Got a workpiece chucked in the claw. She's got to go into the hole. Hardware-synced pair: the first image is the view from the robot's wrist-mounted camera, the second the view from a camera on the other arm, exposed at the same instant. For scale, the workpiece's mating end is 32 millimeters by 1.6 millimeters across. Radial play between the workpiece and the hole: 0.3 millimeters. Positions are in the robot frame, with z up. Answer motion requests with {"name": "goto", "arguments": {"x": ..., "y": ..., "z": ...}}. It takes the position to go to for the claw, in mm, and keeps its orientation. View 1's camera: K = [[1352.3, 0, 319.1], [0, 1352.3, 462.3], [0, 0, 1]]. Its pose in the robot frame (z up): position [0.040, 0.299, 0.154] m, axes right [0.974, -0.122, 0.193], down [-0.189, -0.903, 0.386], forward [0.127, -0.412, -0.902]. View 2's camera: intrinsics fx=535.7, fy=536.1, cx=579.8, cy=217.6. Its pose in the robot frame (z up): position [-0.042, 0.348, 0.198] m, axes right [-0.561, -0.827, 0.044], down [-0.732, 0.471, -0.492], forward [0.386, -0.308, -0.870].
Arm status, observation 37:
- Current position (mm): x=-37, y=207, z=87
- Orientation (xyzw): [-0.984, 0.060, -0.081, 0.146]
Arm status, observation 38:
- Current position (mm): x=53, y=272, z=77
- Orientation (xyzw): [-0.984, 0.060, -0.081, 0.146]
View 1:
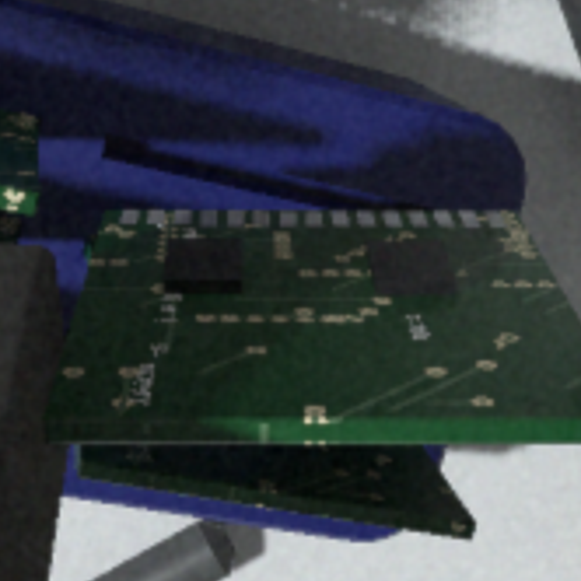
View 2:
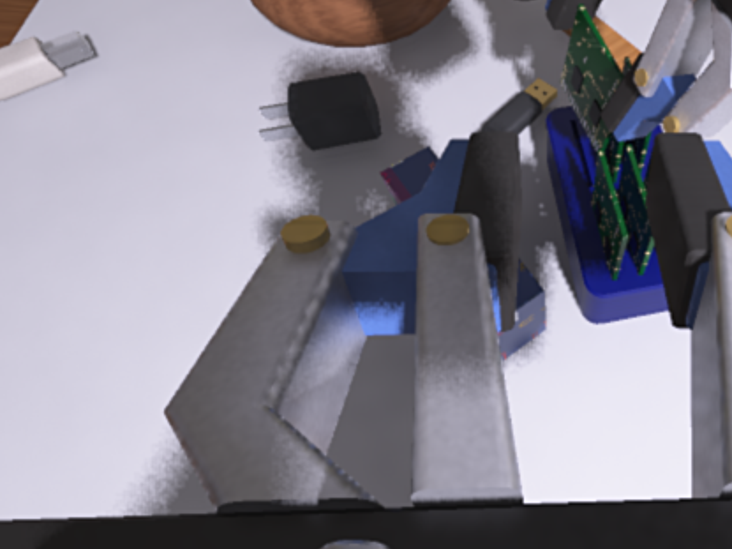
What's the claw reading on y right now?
272
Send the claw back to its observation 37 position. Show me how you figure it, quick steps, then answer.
Now at x=53, y=272, z=77
Move by x=-90, y=-65, z=10
x: 53 - 90 = -37
y: 272 - 65 = 207
z: 77 + 10 = 87
Answer: {"name": "goto", "arguments": {"x": -37, "y": 207, "z": 87}}
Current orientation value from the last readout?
[-0.984, 0.060, -0.081, 0.146]
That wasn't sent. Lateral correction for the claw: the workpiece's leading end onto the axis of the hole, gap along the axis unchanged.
{"name": "goto", "arguments": {"x": 54, "y": 270, "z": 77}}
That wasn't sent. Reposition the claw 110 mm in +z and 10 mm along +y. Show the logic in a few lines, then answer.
Now at x=53, y=272, z=77
Move by x=0, y=10, z=110
x: 53 + 0 = 53
y: 272 + 10 = 282
z: 77 + 110 = 187
Answer: {"name": "goto", "arguments": {"x": 53, "y": 282, "z": 187}}
